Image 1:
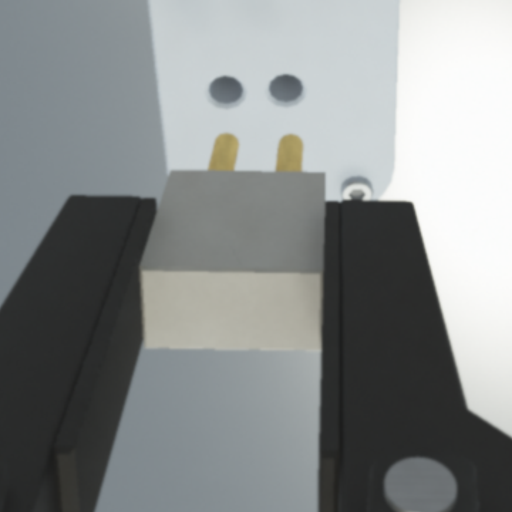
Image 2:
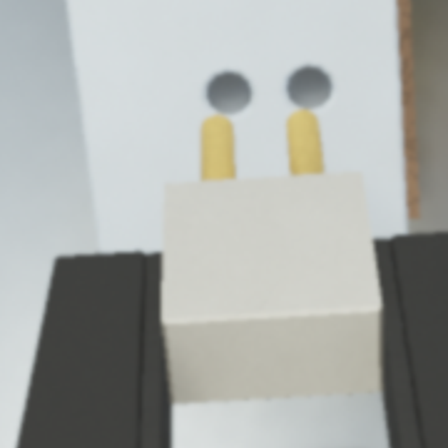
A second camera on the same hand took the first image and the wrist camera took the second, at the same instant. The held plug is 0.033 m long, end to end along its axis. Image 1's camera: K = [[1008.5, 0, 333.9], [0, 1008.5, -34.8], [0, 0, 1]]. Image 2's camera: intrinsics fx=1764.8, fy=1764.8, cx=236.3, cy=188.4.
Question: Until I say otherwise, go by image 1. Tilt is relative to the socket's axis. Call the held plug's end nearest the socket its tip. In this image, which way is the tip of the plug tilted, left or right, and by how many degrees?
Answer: Right, 3 degrees

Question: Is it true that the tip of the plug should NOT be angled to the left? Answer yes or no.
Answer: no

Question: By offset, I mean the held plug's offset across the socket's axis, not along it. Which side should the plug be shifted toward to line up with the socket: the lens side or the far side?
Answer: the lens side

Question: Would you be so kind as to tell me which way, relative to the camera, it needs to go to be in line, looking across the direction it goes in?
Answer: Toward the camera

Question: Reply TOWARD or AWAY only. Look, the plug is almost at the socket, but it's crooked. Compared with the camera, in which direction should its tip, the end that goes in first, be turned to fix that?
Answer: TOWARD

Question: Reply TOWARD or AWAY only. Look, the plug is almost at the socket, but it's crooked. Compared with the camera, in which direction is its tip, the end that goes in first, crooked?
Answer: AWAY

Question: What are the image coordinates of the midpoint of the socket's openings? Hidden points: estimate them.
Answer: [255, 91]

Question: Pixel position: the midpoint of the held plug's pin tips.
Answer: [258, 144]

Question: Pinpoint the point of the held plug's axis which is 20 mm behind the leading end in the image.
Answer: [244, 234]

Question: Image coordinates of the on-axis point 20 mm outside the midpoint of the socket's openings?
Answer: [250, 193]

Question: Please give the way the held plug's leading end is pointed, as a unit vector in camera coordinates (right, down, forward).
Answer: [0.00, -0.30, 0.95]

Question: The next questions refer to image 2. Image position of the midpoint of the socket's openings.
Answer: [269, 92]

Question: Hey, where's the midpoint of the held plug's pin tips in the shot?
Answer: [259, 126]

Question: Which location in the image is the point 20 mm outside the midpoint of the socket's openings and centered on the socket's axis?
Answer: [265, 176]

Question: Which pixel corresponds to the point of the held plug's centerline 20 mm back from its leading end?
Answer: [268, 257]

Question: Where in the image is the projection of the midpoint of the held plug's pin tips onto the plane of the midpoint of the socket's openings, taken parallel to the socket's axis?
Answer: [262, 85]

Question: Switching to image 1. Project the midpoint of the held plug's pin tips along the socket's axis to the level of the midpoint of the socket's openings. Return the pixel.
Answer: [260, 95]
